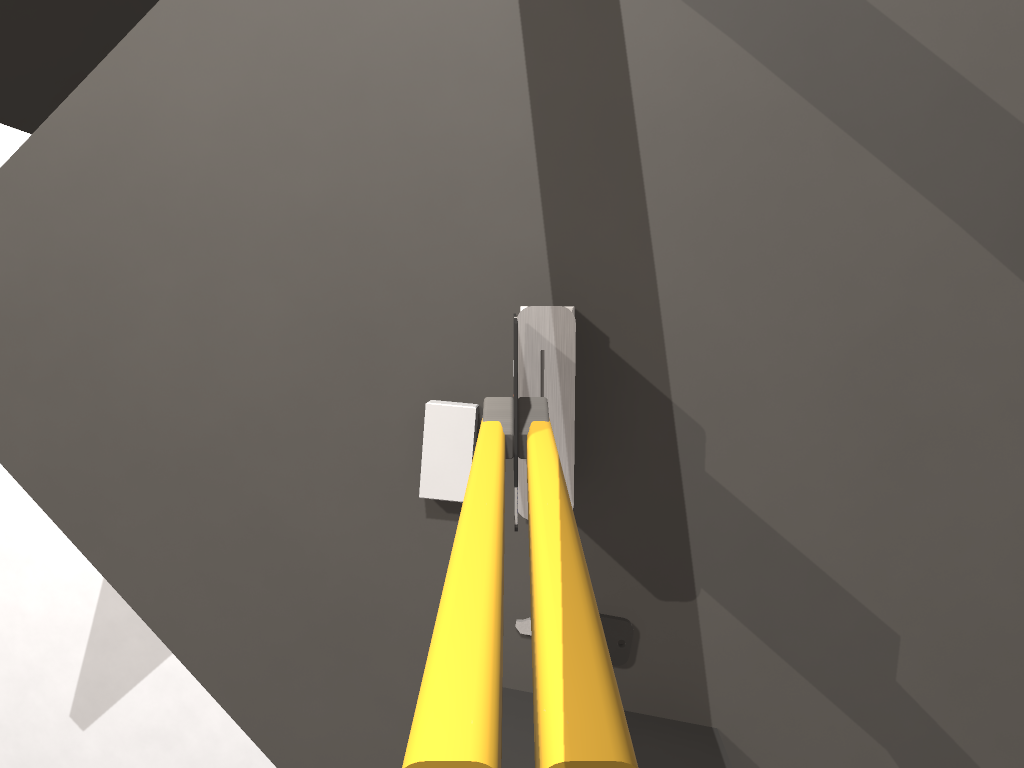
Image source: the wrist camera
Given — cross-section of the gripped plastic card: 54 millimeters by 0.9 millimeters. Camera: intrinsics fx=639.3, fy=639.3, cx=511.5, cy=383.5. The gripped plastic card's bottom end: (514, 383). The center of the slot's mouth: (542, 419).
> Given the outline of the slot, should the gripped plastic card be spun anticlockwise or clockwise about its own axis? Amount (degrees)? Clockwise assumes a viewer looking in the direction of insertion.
0 degrees
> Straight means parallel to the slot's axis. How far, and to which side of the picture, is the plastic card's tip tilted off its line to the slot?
4° to the left
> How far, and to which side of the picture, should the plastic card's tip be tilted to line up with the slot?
4° to the right
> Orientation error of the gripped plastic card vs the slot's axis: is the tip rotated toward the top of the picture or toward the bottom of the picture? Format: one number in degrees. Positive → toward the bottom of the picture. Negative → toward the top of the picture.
-2
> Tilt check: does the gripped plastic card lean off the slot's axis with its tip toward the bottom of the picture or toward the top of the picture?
up
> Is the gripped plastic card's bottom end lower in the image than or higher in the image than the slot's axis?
higher
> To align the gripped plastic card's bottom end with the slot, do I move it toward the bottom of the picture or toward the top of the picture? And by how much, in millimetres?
down, 14.3 mm
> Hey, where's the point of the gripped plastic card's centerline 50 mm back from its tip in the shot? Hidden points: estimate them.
(515, 405)
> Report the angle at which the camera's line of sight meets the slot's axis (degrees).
9 degrees
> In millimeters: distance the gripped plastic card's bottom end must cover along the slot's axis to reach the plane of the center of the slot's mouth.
Unclear when looking along the axis: roughly 0 to 22 mm. A look from the side would help.
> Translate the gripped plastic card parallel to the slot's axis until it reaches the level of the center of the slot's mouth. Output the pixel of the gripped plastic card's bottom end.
(515, 383)
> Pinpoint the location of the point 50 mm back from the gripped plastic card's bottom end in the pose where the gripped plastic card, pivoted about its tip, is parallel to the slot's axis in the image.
(504, 400)
